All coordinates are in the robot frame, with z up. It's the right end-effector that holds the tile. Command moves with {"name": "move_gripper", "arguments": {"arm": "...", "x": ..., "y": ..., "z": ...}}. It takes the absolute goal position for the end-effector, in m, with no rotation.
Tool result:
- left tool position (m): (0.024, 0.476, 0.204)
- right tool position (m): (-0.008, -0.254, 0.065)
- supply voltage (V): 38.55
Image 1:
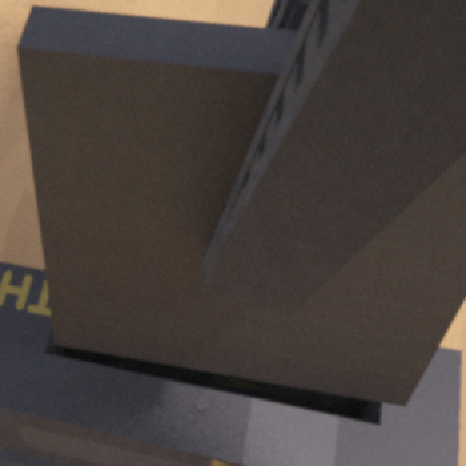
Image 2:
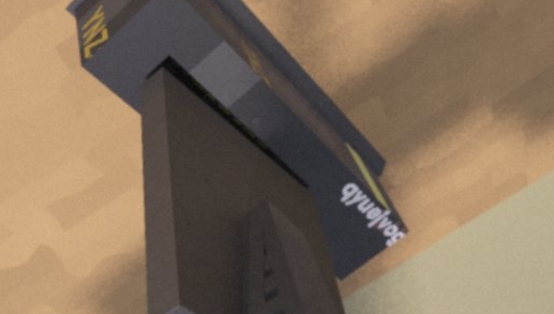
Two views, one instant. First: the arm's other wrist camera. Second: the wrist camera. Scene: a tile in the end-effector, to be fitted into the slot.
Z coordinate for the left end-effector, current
0.204 m
